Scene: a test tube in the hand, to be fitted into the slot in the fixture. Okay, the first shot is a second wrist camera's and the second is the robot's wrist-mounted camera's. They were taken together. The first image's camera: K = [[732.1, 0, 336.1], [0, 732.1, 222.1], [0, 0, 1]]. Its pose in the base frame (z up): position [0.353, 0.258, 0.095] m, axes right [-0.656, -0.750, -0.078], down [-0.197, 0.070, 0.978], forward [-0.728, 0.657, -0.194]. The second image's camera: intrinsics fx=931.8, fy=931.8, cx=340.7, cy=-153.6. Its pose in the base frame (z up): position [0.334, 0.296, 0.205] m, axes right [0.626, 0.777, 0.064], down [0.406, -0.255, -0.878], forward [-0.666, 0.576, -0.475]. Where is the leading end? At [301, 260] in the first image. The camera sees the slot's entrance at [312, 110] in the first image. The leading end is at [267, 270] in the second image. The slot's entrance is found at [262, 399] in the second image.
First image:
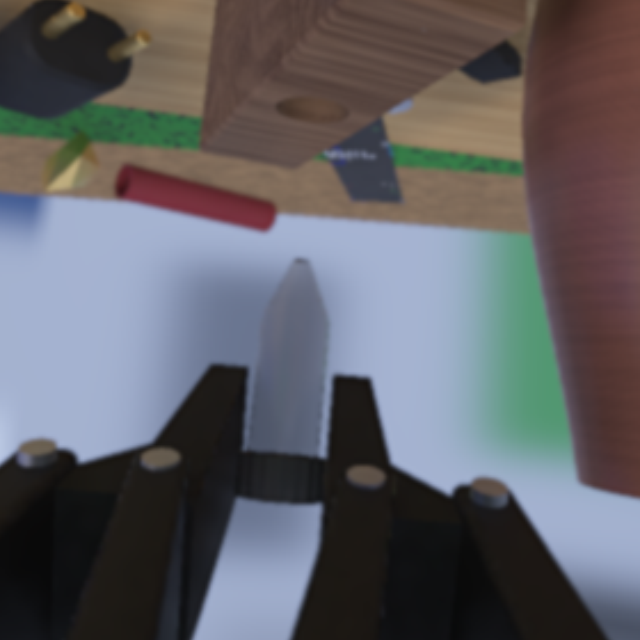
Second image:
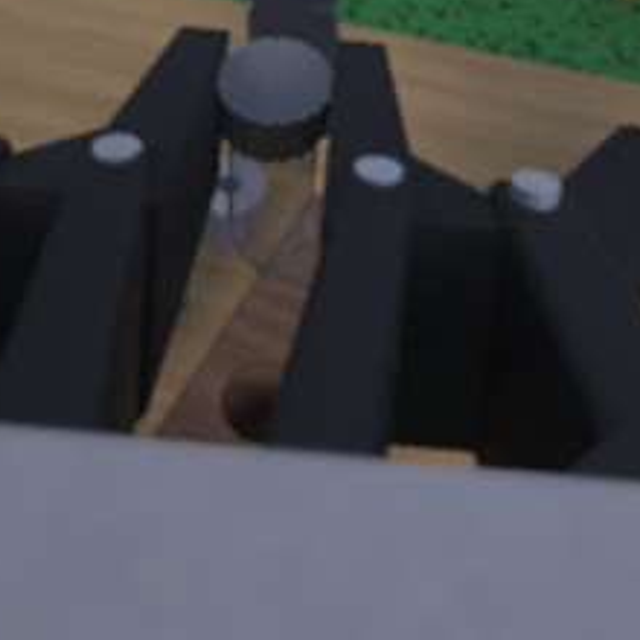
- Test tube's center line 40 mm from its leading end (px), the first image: [279, 485]
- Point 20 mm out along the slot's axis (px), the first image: [303, 212]
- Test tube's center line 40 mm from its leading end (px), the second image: [275, 90]
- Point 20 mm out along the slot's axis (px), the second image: [265, 324]
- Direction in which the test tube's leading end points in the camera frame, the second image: [-0.07, 0.85, 0.53]
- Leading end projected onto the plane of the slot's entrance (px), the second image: [263, 380]
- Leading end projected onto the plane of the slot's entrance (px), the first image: [314, 116]

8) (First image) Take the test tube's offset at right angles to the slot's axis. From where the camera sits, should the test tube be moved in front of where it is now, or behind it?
in front

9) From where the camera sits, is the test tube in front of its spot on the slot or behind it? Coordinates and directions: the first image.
behind

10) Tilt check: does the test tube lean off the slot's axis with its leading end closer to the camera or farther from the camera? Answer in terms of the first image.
Farther

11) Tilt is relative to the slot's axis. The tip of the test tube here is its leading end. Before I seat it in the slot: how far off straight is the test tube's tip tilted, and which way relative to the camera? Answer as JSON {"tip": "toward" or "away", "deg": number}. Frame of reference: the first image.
{"tip": "away", "deg": 4}

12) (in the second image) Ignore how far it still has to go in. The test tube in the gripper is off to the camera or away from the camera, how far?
Away from the camera, 3 mm.

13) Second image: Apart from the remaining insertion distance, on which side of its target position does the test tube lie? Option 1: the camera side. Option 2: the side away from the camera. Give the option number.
2

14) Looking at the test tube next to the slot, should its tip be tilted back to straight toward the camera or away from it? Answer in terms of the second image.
Its tip should be tilted back toward the camera.

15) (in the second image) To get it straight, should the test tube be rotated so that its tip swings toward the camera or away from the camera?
Toward the camera
